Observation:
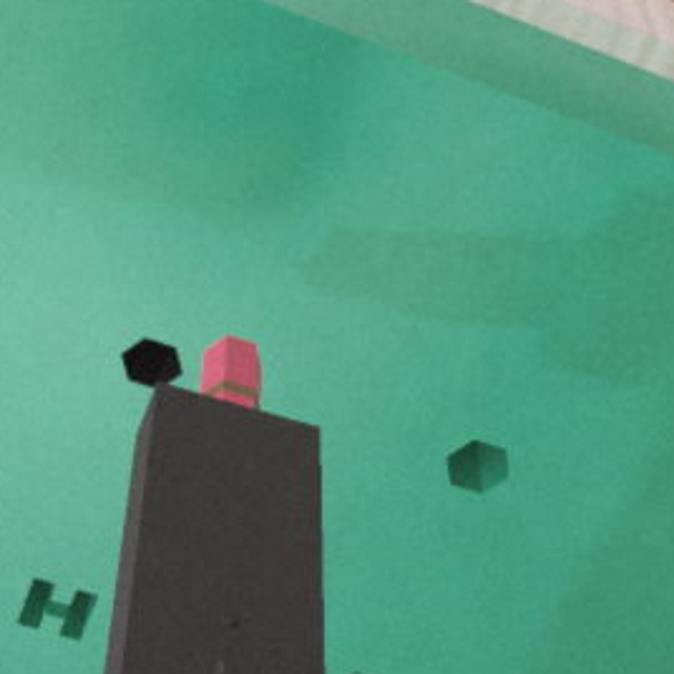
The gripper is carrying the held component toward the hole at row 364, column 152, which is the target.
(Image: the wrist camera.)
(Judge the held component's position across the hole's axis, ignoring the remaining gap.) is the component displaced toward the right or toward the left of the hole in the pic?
toward the right

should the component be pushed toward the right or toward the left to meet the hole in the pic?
toward the left

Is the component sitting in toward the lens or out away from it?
in

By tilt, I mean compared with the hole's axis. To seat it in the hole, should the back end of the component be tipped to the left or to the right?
left

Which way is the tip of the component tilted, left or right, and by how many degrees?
Left, 3 degrees

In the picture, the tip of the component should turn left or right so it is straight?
right
